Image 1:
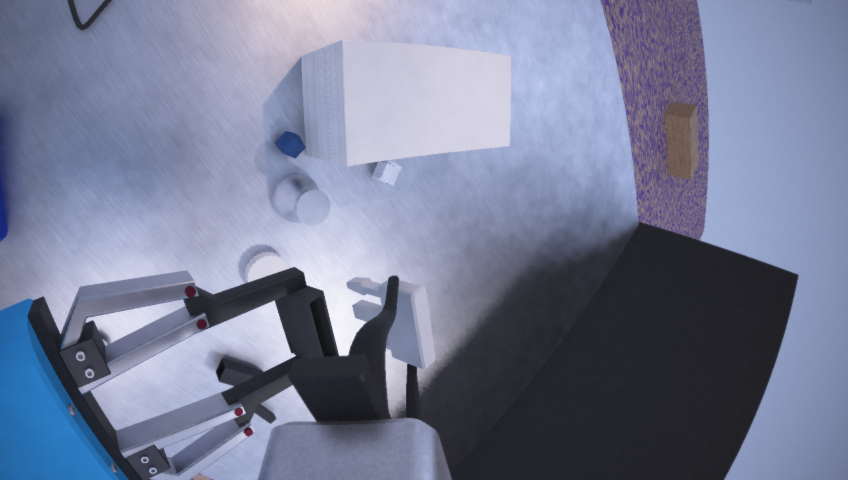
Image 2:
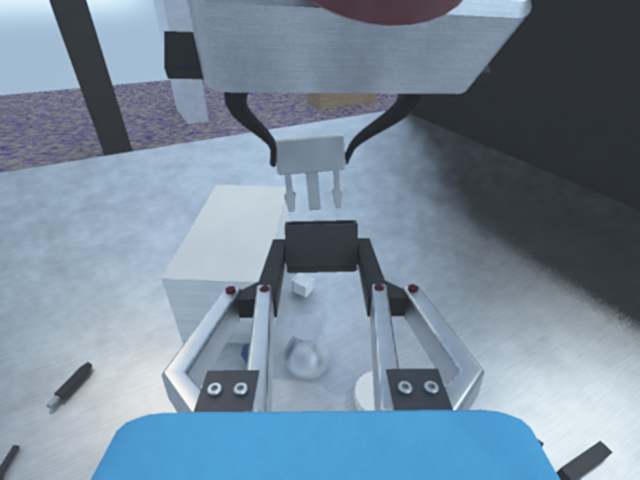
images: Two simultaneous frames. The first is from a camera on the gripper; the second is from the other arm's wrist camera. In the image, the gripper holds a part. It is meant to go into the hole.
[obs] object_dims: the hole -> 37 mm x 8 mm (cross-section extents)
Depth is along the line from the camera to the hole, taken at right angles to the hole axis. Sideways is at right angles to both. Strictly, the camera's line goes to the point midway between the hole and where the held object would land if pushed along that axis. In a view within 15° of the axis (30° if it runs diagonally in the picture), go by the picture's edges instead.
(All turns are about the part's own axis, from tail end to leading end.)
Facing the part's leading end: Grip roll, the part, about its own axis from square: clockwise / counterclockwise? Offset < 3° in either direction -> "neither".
counterclockwise
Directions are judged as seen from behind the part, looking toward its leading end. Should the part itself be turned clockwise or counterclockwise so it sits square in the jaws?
counterclockwise
